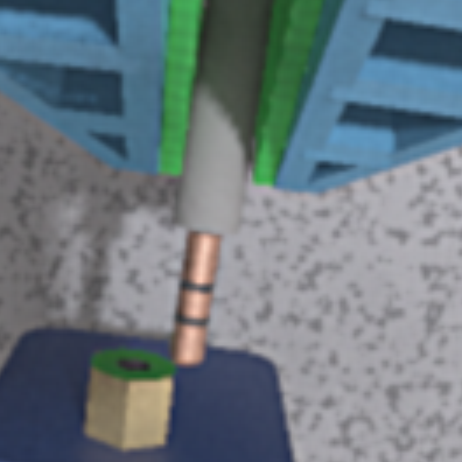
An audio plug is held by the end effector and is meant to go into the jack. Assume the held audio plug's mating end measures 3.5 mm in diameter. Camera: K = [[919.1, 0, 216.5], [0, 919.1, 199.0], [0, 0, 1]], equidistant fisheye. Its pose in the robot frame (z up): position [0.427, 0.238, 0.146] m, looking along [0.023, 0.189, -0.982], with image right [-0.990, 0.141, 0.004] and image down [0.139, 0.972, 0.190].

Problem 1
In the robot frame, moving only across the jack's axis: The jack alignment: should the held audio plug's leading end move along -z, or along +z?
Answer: -z

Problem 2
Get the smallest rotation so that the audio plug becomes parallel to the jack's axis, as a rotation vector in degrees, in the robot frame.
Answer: [-3, 1, 1]

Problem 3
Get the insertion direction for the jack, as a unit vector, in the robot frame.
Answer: [0.27, 0.96, 0.00]

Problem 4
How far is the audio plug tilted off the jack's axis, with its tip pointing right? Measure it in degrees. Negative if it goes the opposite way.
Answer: -1

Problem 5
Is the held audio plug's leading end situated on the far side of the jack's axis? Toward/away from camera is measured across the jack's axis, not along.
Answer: No

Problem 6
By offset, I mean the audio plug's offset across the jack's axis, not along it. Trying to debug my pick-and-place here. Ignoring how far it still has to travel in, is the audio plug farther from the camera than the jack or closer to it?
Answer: Closer

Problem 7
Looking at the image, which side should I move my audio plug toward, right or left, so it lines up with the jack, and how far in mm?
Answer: Left, 5.2 mm

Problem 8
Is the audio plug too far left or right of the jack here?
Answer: right

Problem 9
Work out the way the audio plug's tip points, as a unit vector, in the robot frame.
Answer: [0.29, 0.96, 0.06]

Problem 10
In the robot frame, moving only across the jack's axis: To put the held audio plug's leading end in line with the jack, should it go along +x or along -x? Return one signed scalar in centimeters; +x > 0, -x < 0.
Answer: 0.51
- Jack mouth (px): x=133, y=365
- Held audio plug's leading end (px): x=185, y=361
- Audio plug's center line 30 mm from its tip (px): x=230, y=65
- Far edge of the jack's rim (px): x=134, y=358
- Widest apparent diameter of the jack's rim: 36 px
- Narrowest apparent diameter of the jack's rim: 13 px
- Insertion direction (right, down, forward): [-0.13, 0.97, 0.19]
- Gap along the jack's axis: 0.22 cm
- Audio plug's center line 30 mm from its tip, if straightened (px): x=223, y=64
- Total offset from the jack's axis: 0.59 cm
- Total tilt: 4 deg
